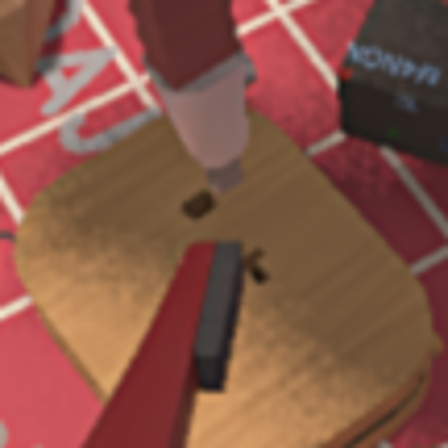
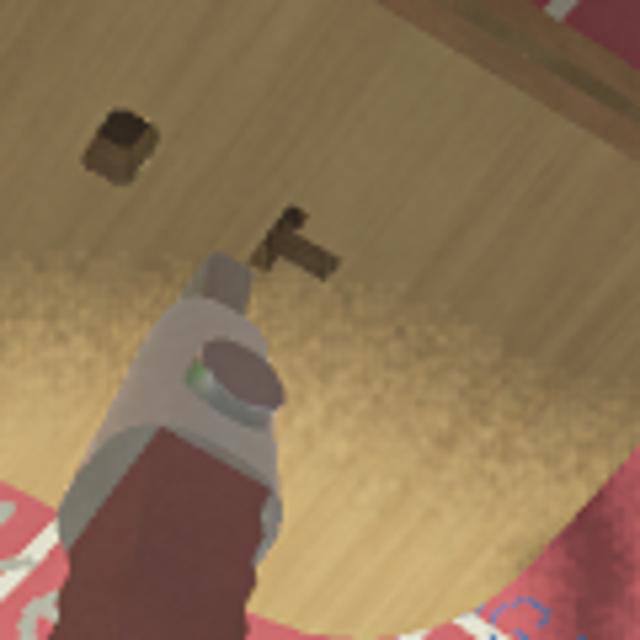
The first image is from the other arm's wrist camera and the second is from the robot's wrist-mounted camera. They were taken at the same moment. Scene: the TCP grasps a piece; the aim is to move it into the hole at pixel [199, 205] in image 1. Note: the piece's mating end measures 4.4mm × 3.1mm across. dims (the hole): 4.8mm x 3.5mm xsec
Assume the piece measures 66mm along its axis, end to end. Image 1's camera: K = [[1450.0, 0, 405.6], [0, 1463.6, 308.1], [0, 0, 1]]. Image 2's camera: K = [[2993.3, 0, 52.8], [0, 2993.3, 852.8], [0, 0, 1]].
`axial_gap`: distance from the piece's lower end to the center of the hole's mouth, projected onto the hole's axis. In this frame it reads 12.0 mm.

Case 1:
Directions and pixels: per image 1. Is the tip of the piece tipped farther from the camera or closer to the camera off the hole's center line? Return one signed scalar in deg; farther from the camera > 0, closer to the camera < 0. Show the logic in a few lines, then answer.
Tip at [226, 181]
30 mm back along its center line: [184, 20]
If it were straight, that would be at [194, 31]
The difference has a component of 12.2 px farther from the camera
At about 6.88 px/mm, that's 12.2 / 6.88 = 1.8 mm
Its back end leans asin(1.8 / 30) = 3° that way, so its tip points closer to the camera
Answer: -3

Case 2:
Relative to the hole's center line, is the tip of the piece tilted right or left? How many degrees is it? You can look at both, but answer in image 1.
1 degree right

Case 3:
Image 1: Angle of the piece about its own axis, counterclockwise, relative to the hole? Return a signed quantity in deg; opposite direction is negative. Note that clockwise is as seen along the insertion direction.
1

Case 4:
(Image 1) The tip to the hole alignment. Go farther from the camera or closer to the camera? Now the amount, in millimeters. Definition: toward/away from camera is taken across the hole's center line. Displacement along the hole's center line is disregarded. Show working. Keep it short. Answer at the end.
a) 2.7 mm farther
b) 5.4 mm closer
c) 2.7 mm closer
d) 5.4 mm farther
Image 1: tip at [226, 181], hole at [199, 205]
Image 2: tip at [216, 285], hole at [120, 148]
Let g be the gap along the axis, d the offset away from image 1's camera, and s the offset to the right in image 1
s ≈ 4.3 mm
In image 1 it looks 2.2 mm out along the axis: 0.56 g + 0.83 d - 0.02 s = 2.2
In image 2 it looks 7.0 mm out along the axis: 0.5 g - 0.64 d - 0.58 s = 7.0
Solving: g = 12.1 mm, d = -5.4 mm
Answer: d
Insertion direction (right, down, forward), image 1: [0.01, 0.49, 0.87]
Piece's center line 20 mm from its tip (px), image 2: [177, 474]
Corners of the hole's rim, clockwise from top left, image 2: [116, 105], [165, 133], [124, 191], [76, 163]
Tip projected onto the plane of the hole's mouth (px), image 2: [226, 180]
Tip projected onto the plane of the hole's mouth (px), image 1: [236, 230]
